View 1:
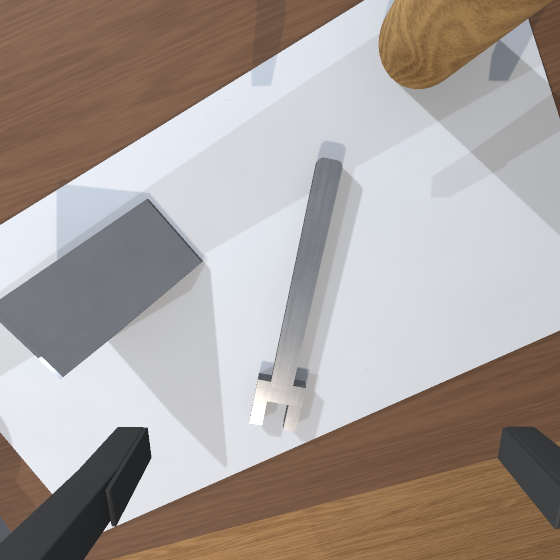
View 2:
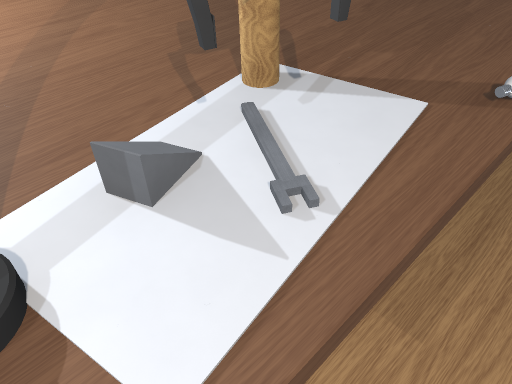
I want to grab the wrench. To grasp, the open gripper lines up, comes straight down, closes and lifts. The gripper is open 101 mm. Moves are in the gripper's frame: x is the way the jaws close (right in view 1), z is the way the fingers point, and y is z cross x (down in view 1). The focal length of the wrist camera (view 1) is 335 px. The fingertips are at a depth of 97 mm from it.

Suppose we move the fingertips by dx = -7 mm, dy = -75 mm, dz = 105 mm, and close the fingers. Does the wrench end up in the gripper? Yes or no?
Yes

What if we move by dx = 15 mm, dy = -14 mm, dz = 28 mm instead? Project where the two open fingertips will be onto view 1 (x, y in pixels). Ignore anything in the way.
(218, 354) and (499, 353)

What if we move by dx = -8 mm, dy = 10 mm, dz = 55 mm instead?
(181, 376) and (402, 375)
